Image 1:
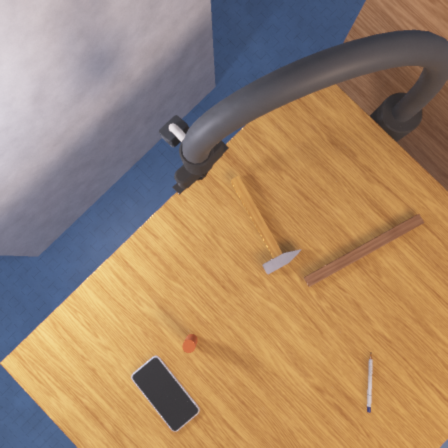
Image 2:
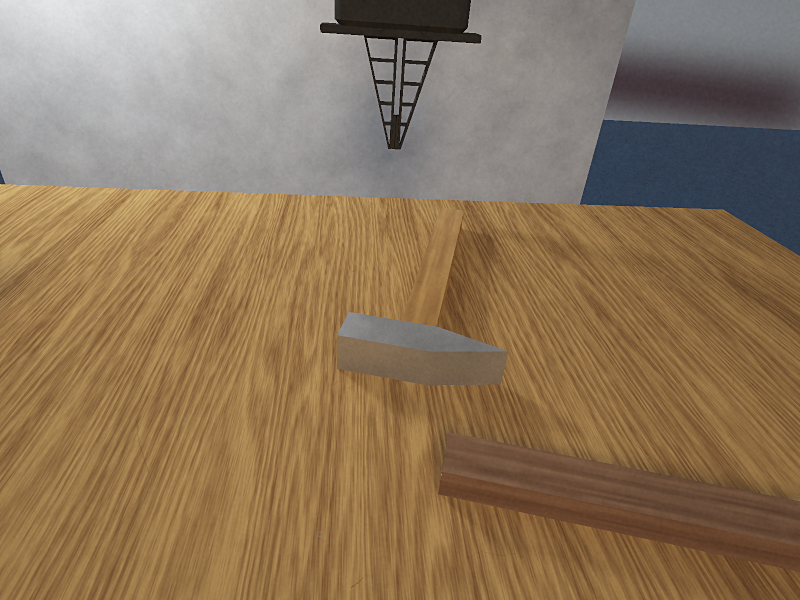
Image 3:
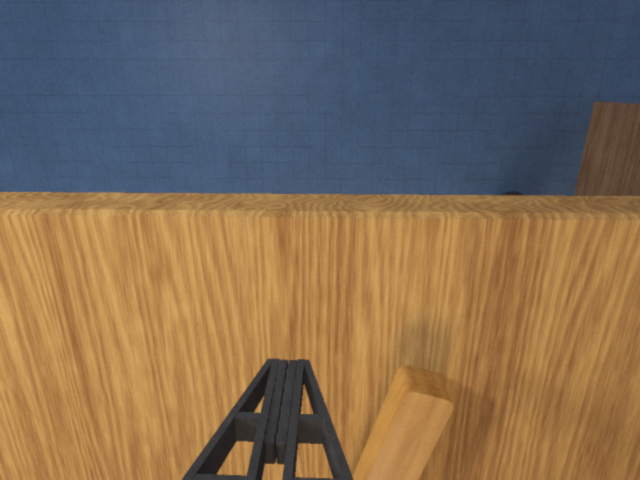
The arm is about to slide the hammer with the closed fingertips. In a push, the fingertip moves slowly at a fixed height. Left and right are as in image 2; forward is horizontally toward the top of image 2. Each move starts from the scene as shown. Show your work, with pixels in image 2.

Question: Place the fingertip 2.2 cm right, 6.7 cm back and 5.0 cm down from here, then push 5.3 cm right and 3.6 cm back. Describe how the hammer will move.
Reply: Center of mass: (411, 337)
Path: (415, 232) to (485, 256)
Looking along the push, its line passes 13.1 cm left of the center of mass.
Pushing on the left turns it clockwise.
Answer: It slides, and turns clockwise by about 20° (seen from above).

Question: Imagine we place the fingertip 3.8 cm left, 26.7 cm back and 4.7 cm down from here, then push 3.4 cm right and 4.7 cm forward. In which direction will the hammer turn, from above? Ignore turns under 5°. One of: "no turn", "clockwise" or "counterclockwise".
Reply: Center of mass: (411, 337)
Path: (304, 393) to (378, 339)
Looking along the push, its line passes 1.5 cm left of the center of mass.
Pushing on the left turns it clockwise.
Answer: clockwise

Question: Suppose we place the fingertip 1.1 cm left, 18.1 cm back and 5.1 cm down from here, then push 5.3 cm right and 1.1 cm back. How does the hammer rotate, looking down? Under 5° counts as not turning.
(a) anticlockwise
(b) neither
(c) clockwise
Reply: Center of mass: (411, 337)
Path: (368, 305) to (453, 319)
Looking along the push, its line passes 3.4 cm left of the center of mass.
Pushing on the left turns it clockwise.
Answer: c

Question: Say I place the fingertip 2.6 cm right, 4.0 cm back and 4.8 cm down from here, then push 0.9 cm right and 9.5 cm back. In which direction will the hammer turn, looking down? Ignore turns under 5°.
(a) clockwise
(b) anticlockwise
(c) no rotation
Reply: Center of mass: (411, 337)
Path: (420, 218) to (436, 271)
Looking along the push, its line passes 2.8 cm left of the center of mass.
Pushing on the left turns it clockwise.
Answer: a

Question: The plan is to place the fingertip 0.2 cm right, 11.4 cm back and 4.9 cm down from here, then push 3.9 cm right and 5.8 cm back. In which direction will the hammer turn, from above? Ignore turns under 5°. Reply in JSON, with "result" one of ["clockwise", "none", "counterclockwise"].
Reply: Center of mass: (411, 337)
Path: (390, 255) to (449, 300)
Looking along the push, its line passes 4.9 cm left of the center of mass.
Pushing on the left turns it clockwise.
Answer: {"result": "clockwise"}
